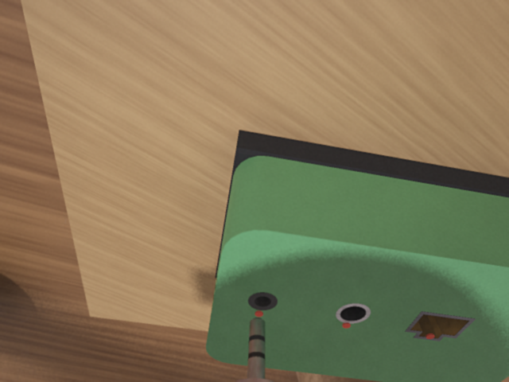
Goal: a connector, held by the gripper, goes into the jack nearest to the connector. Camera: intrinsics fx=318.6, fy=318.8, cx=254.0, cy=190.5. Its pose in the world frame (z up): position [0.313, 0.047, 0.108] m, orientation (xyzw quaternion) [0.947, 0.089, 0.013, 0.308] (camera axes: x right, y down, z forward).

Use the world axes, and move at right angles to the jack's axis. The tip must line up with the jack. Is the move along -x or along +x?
+x
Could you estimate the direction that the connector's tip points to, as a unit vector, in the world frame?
[-0.01, 0.04, -1.00]
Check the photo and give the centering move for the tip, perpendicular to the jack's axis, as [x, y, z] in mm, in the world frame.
[1.1, 0.3, 0.0]
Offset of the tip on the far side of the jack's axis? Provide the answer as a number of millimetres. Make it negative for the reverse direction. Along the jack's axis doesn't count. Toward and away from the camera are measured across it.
0
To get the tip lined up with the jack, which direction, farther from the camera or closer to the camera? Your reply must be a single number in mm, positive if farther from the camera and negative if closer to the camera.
0
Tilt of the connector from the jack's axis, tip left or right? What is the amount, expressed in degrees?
0 degrees
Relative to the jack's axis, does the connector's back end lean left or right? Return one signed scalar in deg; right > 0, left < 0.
0
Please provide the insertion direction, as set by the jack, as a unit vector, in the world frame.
[0.00, 0.00, -1.00]
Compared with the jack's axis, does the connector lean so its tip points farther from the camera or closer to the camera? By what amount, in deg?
Closer, 2 degrees
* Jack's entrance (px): (262, 301)
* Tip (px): (257, 320)
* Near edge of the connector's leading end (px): (257, 317)
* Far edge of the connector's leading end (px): (257, 323)
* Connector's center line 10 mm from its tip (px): (256, 367)
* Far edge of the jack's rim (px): (262, 306)
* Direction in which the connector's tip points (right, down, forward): [0.03, -0.62, 0.79]
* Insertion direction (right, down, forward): [0.03, -0.58, 0.81]
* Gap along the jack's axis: 5 mm
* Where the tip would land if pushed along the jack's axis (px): (258, 301)
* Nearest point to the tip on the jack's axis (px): (262, 320)
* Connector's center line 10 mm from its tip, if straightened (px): (256, 366)
